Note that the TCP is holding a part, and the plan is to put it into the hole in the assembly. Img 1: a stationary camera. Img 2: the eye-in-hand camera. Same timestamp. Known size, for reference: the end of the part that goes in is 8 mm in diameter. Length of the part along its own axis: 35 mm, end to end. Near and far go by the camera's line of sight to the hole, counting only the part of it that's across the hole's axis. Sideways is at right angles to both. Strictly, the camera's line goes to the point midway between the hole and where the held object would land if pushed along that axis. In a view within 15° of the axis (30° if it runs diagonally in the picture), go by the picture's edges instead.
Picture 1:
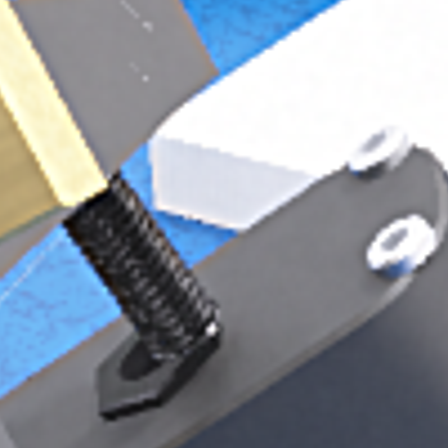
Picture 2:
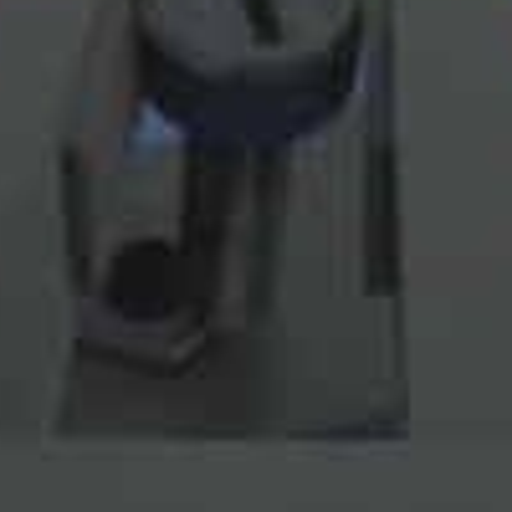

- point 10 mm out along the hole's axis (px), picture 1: (90, 281)
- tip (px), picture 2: (225, 300)
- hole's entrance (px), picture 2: (148, 279)
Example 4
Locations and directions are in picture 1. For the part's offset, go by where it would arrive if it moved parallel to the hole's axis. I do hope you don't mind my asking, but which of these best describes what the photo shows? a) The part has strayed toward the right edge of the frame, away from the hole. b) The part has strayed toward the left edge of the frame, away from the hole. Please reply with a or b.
a
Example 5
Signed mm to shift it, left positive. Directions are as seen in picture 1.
3.7 mm
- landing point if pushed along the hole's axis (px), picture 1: (196, 345)
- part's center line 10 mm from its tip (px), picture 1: (134, 259)
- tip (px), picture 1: (187, 335)
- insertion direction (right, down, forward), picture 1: [0.59, 0.68, 0.43]
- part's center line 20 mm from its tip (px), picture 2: (239, 133)
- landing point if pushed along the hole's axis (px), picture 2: (226, 310)
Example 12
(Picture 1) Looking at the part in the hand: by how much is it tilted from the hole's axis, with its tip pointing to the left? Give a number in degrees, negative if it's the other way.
5
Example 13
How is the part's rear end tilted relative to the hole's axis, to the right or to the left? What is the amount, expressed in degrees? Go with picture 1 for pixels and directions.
5° right
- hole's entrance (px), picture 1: (152, 351)
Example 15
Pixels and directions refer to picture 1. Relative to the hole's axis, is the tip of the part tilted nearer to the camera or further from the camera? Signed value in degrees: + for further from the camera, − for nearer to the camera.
3
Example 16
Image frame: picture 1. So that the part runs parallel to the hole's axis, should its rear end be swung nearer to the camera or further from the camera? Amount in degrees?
3° further
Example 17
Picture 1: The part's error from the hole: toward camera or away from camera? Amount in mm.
Toward camera, 5.9 mm.
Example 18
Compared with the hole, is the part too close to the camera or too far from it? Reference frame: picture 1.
Too close
